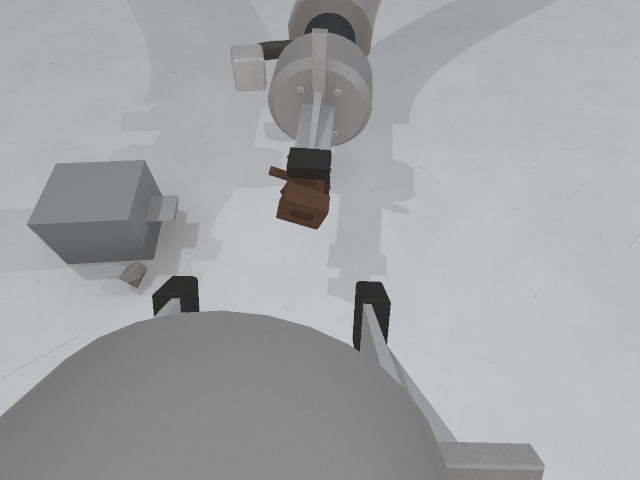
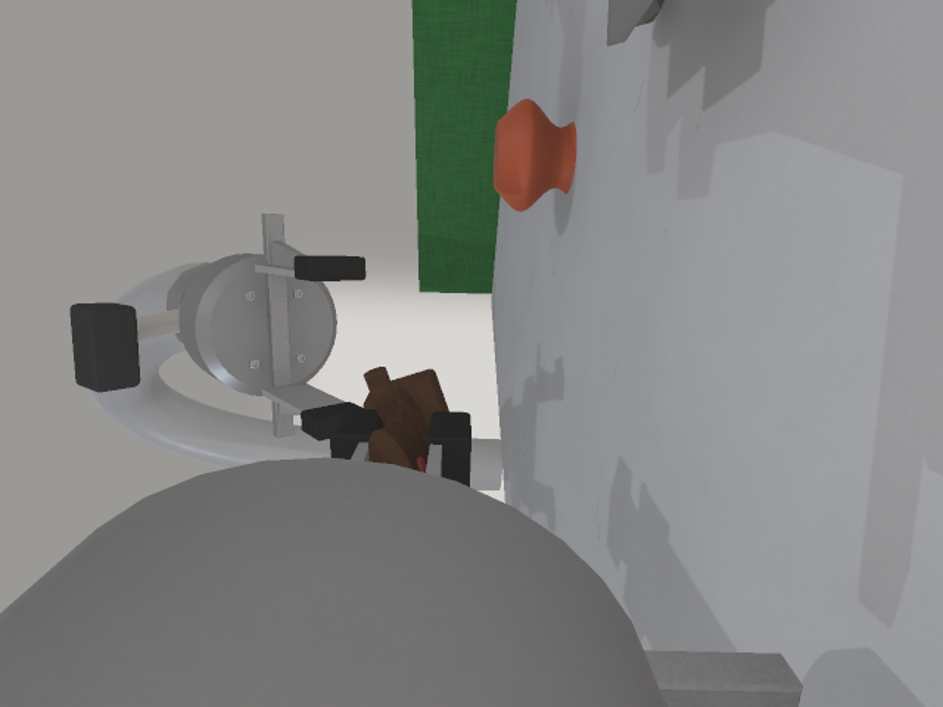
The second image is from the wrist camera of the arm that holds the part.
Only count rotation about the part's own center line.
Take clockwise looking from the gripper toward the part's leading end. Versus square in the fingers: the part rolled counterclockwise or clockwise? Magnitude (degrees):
19.5° counterclockwise
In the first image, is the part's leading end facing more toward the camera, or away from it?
toward
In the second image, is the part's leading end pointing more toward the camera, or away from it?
away
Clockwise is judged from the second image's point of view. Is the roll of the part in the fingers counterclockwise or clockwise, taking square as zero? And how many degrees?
19.5° counterclockwise
